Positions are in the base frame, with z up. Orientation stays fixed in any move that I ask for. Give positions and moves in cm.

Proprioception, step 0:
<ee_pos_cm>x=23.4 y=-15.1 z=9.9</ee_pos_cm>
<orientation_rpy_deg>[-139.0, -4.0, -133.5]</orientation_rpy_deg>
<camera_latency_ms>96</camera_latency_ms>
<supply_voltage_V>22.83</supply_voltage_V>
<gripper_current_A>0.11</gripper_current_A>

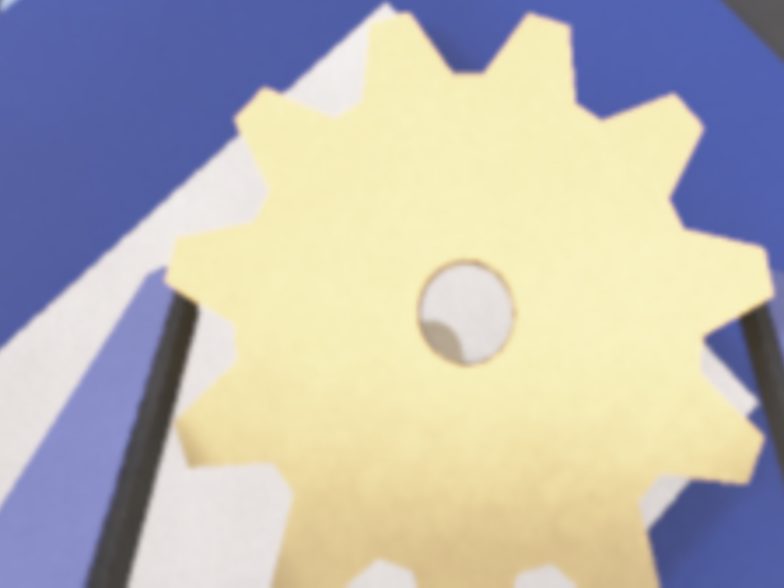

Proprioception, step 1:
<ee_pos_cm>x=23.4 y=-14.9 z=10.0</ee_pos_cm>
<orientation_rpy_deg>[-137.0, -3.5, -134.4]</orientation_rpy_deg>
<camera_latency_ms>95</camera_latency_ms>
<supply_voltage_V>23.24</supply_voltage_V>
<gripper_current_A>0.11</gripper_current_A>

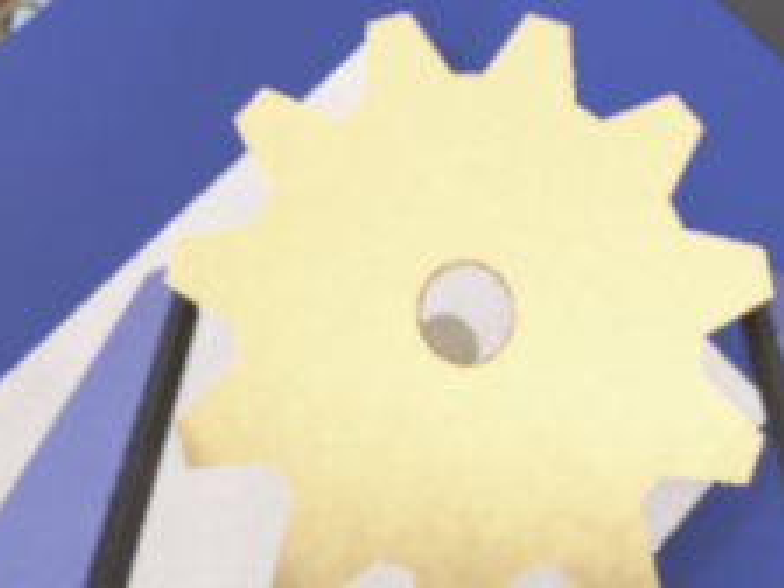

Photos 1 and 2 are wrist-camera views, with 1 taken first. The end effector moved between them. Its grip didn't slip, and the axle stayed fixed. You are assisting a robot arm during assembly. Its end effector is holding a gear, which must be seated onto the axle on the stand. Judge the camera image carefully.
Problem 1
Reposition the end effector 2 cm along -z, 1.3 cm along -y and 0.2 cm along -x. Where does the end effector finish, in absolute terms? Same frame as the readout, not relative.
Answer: x=23.2 y=-16.2 z=8.0
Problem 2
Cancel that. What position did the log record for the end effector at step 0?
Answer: x=23.4 y=-15.1 z=9.9
